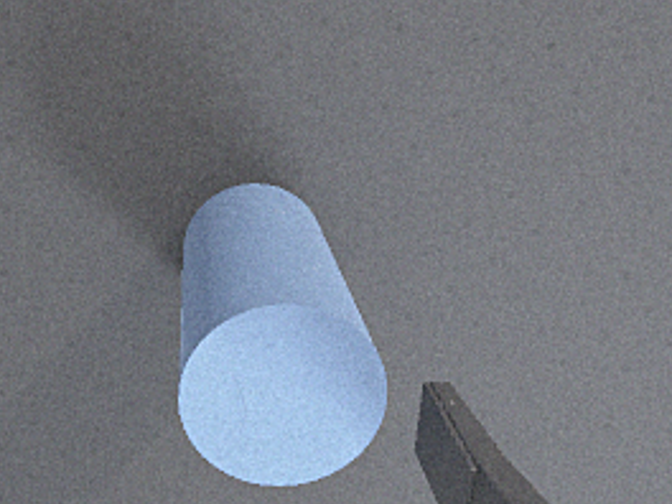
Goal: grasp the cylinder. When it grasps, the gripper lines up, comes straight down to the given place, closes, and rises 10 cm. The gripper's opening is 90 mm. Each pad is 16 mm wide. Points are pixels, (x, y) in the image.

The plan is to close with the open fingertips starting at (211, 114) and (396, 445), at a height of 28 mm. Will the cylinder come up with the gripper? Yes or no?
Yes
